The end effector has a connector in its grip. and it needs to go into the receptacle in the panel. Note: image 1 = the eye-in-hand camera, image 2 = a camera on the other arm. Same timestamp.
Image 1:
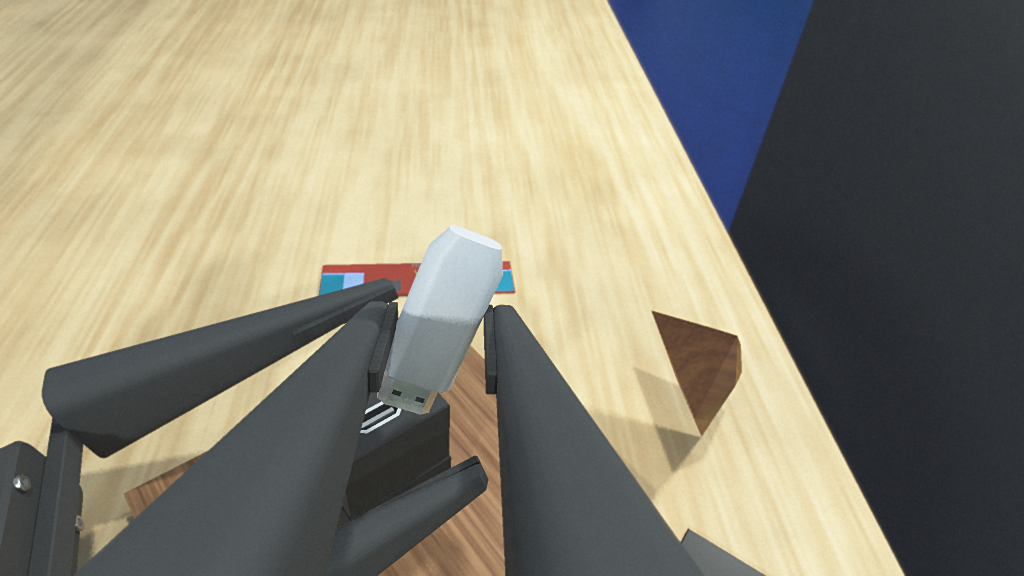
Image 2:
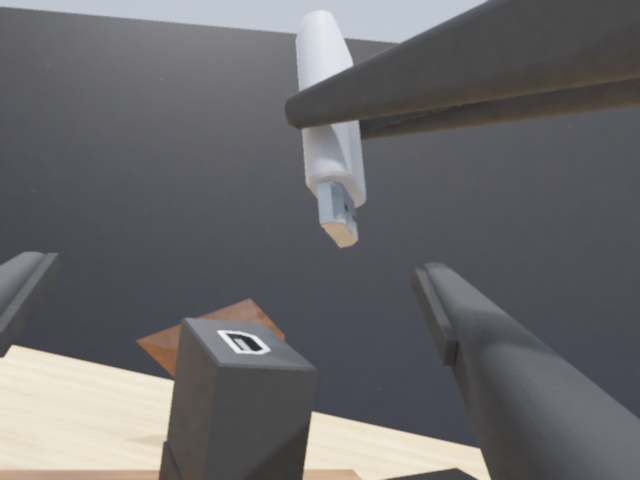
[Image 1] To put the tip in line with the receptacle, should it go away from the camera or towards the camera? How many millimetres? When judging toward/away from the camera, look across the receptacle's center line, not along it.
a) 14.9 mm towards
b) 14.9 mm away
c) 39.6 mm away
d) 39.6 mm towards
b

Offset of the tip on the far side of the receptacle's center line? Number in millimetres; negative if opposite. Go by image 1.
-14.9

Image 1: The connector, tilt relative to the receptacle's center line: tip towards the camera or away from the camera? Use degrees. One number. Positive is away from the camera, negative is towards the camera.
-16

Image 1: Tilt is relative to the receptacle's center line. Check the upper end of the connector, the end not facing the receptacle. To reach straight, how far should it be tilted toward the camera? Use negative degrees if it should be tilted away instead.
16°

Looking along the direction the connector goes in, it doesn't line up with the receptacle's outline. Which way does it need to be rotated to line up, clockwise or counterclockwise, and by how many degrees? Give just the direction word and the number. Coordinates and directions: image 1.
counterclockwise 38

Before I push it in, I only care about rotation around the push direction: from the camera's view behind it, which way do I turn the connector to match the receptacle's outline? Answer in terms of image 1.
Counterclockwise
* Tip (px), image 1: (402,404)
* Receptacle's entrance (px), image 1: (376,415)
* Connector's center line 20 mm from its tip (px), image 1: (430,340)
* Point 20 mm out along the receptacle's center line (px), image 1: (372,371)
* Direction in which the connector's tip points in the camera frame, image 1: [-0.40, 0.85, 0.33]
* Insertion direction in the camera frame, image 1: [-0.07, 0.74, 0.67]
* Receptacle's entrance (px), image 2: (244,342)
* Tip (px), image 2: (341,235)
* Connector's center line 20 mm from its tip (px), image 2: (333,145)
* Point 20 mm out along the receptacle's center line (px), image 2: (258,240)
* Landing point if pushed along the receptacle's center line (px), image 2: (324,347)
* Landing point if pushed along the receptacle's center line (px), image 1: (405,455)

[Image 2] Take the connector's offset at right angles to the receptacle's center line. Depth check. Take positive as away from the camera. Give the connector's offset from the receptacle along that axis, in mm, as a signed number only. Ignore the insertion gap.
+4.9

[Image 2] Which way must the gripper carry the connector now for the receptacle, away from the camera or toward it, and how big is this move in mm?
Toward the camera, 4.9 mm.
